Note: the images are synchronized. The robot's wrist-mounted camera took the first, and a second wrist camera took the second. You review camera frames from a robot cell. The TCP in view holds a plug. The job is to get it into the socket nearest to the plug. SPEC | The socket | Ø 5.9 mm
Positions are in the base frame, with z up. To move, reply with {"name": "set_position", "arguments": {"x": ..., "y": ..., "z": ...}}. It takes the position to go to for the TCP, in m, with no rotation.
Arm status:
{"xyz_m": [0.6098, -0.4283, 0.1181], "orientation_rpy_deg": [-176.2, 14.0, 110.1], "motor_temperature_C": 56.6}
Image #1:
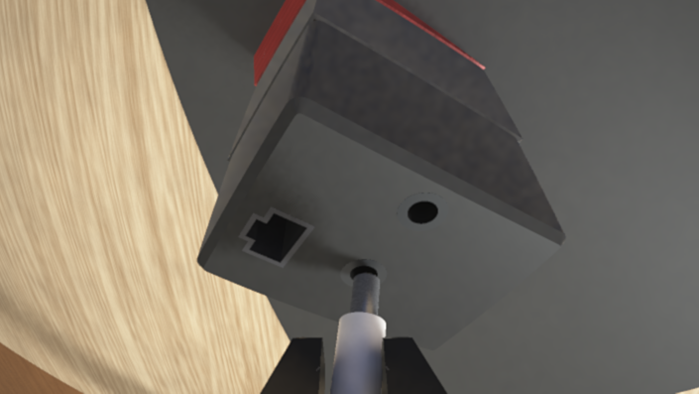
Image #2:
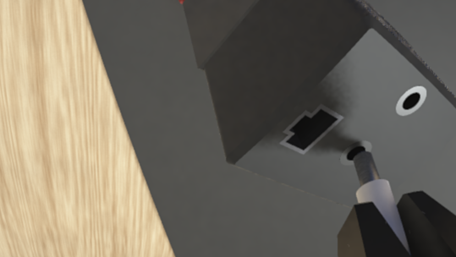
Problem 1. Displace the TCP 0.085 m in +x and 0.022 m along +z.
{"name": "set_position", "arguments": {"x": 0.6948, "y": -0.4283, "z": 0.1401}}
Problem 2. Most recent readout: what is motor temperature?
56.6 C
